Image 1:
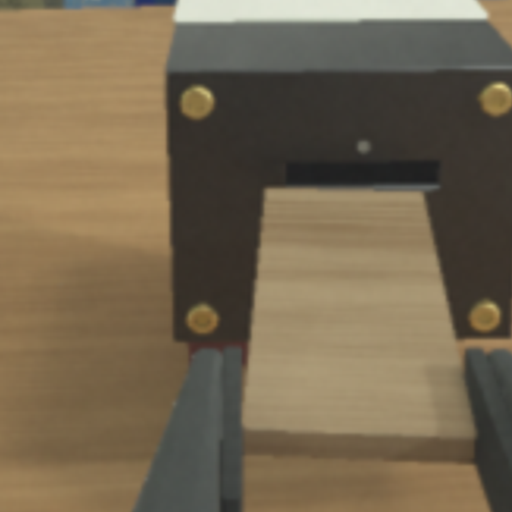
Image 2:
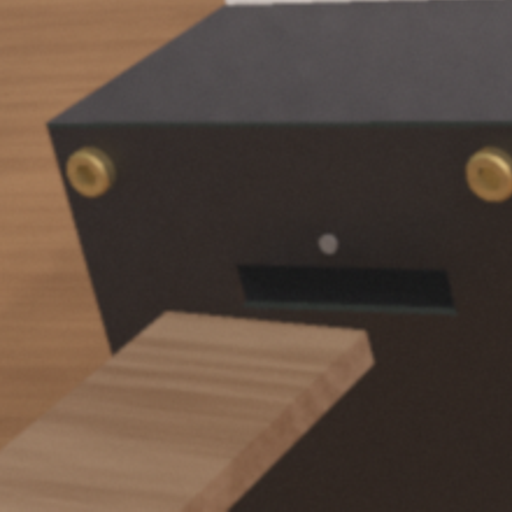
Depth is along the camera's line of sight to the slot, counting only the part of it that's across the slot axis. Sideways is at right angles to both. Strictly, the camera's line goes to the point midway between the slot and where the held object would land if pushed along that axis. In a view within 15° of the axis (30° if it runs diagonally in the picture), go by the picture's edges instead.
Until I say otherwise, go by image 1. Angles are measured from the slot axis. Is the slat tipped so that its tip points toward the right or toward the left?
Its tip points toward the right.

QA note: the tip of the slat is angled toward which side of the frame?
Right

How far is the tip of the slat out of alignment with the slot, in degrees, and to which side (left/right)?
4 degrees, right

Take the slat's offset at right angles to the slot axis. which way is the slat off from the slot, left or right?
left
